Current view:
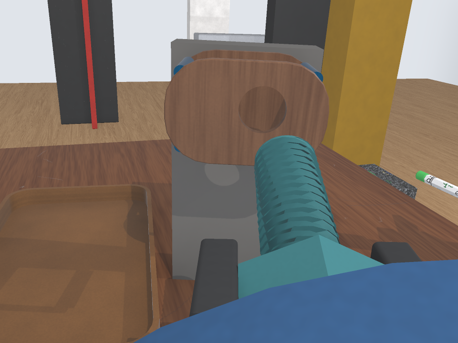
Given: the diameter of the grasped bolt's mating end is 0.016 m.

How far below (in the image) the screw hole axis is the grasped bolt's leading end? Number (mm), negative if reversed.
2.7
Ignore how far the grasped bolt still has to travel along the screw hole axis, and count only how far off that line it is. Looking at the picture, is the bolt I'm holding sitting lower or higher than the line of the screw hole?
lower
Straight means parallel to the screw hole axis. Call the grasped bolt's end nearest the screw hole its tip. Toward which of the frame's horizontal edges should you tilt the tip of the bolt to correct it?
Toward the bottom edge
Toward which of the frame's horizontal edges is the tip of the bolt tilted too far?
Toward the top edge
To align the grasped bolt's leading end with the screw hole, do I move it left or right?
left
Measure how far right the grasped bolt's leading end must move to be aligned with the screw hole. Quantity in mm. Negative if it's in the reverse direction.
-3.0
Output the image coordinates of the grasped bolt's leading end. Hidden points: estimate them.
(284, 159)
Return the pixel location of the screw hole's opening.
(262, 110)
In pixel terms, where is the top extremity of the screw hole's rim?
(263, 86)
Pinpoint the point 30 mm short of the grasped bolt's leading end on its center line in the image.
(299, 247)
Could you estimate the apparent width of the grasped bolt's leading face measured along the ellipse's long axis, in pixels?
57 px
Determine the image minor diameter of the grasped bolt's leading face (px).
45 px
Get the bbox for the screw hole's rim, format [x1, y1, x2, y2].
[238, 86, 286, 133]
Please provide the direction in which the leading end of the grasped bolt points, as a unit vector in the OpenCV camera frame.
[0.01, -0.60, 0.80]
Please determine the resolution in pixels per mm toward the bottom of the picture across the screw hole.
2.8
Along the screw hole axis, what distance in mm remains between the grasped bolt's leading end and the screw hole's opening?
Can't tell exactly when looking along the axis: roughly 29 to 45 mm. A side view would settle it.
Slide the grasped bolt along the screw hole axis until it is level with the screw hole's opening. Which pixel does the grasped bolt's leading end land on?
(270, 117)
